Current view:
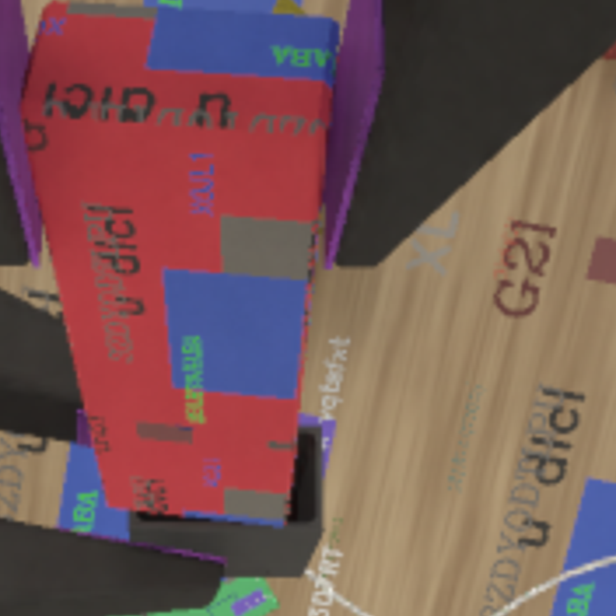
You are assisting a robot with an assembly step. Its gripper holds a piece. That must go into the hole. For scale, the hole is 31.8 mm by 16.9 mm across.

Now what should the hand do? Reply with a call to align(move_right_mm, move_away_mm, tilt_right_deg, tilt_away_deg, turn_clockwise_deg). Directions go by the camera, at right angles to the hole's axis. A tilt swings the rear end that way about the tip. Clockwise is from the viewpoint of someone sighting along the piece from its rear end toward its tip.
align(4.2, 3.4, 4, -10, -8)
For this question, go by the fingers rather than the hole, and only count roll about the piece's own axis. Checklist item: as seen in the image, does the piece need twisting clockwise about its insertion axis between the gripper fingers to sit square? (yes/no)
No
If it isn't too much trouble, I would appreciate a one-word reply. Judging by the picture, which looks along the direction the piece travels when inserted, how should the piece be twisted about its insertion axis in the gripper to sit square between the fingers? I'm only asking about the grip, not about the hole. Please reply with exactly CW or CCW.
CCW
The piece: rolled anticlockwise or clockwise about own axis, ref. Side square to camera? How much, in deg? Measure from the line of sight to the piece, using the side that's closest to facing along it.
Clockwise, 11 degrees
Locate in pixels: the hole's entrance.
[226, 476]
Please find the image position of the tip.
[201, 479]
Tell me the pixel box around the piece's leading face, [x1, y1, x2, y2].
[112, 436, 289, 523]
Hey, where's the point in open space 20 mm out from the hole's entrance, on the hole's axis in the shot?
[232, 434]
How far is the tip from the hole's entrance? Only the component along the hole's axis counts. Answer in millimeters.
7 mm
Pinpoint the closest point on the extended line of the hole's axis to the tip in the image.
[228, 462]
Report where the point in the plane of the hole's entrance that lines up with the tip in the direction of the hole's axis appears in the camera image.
[200, 492]
